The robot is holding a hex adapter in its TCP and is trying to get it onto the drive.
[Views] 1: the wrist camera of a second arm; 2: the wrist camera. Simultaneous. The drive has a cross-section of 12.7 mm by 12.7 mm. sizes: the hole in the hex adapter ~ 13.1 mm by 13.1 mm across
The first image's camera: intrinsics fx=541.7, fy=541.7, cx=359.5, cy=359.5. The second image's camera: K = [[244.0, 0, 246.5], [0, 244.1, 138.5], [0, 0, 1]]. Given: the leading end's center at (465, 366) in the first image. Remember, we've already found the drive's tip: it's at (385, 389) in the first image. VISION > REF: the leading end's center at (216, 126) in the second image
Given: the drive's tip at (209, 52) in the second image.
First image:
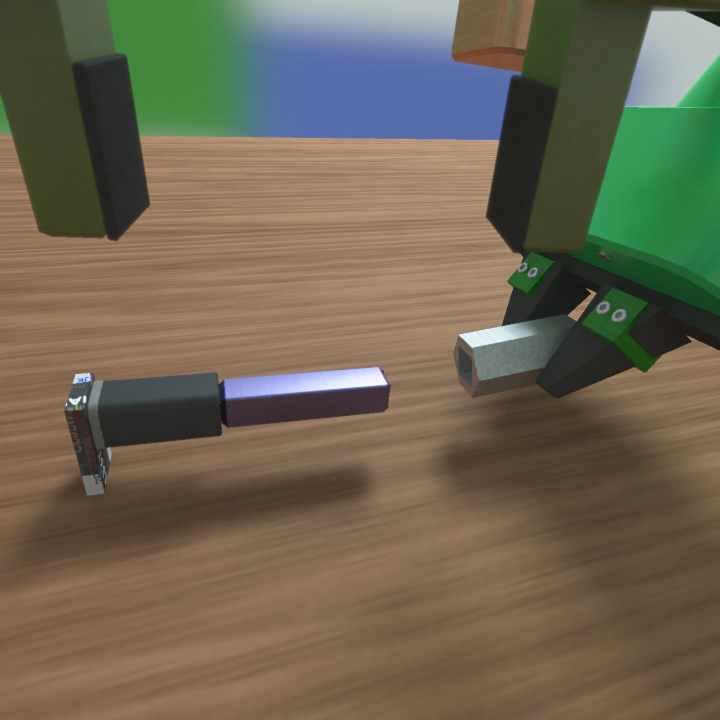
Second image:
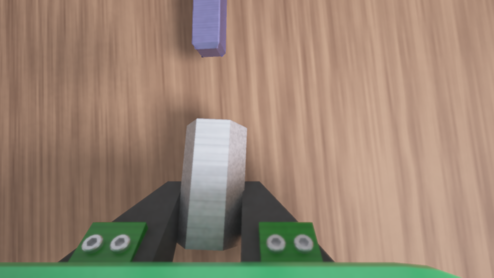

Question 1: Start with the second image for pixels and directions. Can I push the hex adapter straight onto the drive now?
No. Tilt the hex adapter's back end 2.7° to the right and 7.9° further from the camera, pivoting on its leading end. Twist it 7.9° anticlockwise, as seen from its back end. Shift the hex adapter 4.1 mm to the left and 4.9 mm further from the camera. Then slide it straight on.
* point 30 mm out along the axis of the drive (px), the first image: (459, 382)
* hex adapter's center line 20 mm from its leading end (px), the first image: (511, 356)
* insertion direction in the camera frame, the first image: [-0.97, 0.07, -0.25]
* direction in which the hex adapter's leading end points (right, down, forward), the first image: [-0.97, 0.19, -0.16]
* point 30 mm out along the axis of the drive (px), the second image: (207, 118)
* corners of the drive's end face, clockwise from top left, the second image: (194, 48), (217, 47), (223, 57), (201, 58)
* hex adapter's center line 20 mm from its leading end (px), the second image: (213, 173)
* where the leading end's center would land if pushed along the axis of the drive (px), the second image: (218, 48)
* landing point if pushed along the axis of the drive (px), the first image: (382, 373)
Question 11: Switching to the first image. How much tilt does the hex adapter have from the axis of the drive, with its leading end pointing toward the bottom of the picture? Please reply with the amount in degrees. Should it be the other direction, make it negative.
6.5
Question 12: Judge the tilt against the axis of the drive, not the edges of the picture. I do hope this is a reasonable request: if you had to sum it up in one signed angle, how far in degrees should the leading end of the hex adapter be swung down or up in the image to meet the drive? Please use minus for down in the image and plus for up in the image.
+6.5°
